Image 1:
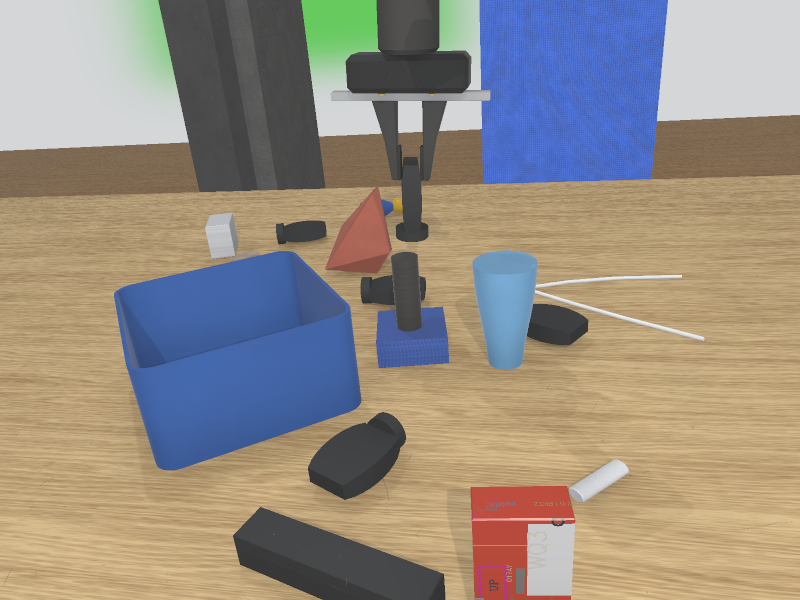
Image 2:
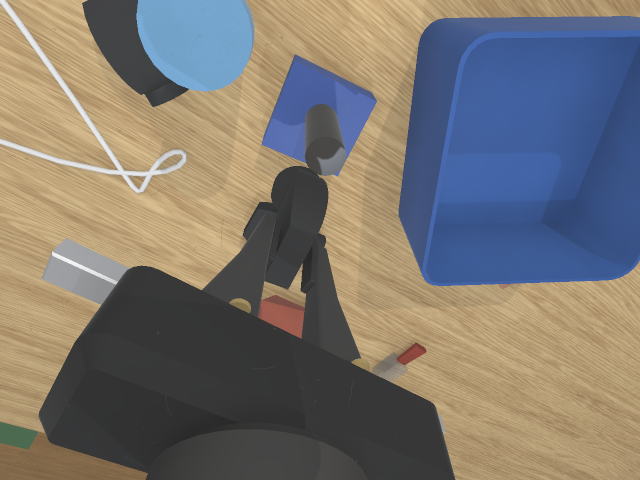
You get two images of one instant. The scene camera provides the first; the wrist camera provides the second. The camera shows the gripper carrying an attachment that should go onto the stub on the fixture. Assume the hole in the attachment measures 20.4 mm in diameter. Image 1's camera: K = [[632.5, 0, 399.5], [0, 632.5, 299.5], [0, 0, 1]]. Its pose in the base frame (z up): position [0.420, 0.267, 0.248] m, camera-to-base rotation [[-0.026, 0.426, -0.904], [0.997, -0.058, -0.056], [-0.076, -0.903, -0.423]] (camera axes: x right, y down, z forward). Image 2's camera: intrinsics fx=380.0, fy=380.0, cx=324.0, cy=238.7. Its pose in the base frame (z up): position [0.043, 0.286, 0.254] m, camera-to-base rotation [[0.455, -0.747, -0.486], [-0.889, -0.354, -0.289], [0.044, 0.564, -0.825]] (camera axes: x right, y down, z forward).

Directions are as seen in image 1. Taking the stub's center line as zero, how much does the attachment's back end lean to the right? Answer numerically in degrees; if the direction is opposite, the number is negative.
2.9
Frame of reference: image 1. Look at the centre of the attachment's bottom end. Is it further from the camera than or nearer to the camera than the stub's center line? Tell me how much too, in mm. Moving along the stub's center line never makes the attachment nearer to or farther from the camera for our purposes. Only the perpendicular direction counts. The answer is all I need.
17 mm further
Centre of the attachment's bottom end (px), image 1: (412,236)
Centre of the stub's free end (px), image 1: (404,256)
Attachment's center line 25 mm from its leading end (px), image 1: (411,204)
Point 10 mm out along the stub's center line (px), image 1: (403,244)
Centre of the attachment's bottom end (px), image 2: (298,189)
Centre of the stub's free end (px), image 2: (325,156)
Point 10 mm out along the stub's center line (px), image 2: (326,165)
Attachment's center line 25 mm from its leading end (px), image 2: (295,214)
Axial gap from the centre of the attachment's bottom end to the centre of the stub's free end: 9 mm
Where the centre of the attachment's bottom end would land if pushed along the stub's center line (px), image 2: (298,181)
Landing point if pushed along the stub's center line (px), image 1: (413,247)
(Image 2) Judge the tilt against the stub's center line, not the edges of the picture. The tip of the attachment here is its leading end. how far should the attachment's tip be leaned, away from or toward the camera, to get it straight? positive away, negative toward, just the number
-1.5°
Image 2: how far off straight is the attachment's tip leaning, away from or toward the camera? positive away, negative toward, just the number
+1.5°
